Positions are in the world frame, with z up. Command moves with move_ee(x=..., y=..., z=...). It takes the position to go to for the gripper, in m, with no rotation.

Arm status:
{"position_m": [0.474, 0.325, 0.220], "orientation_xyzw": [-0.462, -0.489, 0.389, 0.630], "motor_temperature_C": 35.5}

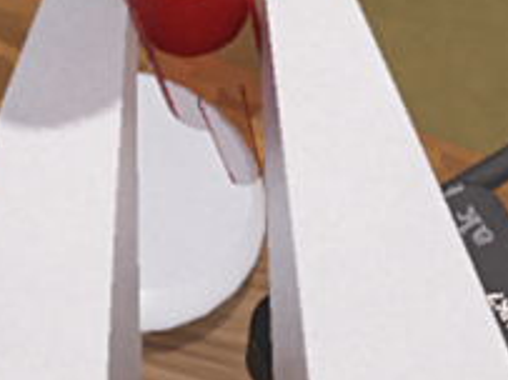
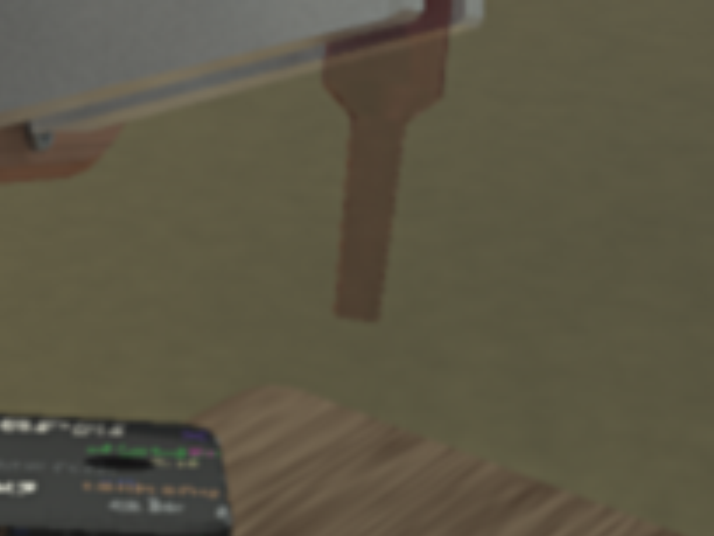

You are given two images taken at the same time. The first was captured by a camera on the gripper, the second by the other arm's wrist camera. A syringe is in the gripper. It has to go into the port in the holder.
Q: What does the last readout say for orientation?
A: [-0.462, -0.489, 0.389, 0.630]
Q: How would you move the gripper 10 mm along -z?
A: move_ee(x=0.474, y=0.325, z=0.210)
